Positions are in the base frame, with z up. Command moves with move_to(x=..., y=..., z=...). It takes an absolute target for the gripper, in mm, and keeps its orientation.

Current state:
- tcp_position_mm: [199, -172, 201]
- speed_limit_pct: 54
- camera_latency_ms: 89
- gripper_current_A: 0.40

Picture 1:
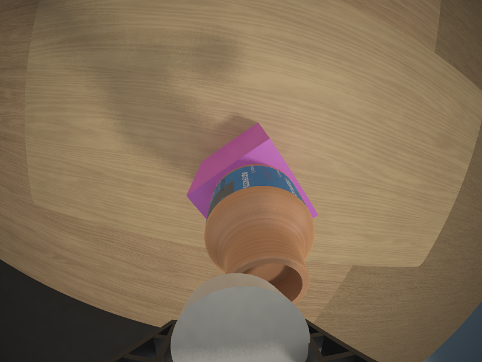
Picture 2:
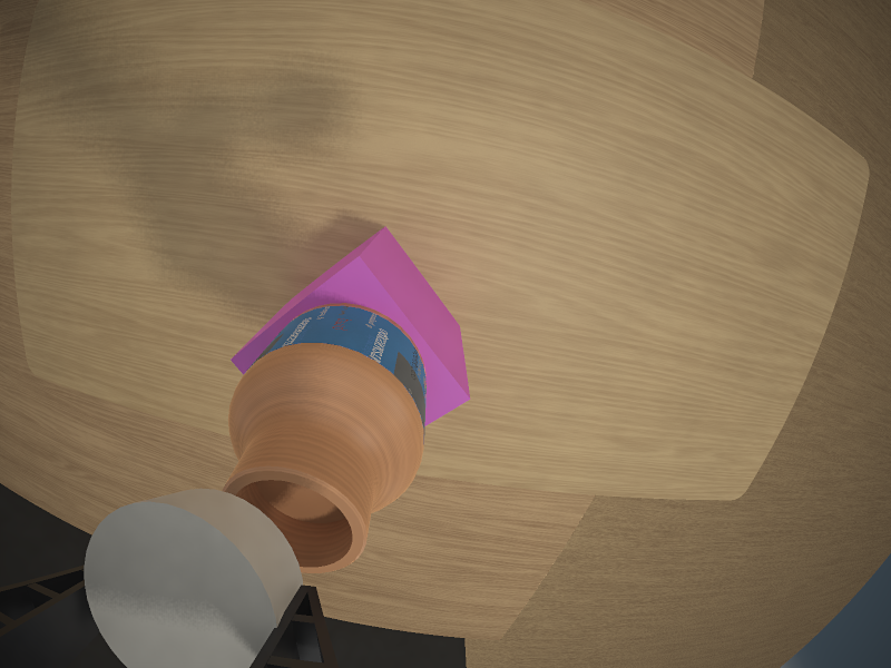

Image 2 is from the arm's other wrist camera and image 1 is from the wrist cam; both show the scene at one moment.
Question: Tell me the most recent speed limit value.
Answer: 54%
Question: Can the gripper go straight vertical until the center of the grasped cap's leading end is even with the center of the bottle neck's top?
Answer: move_to(x=199, y=-172, z=181)
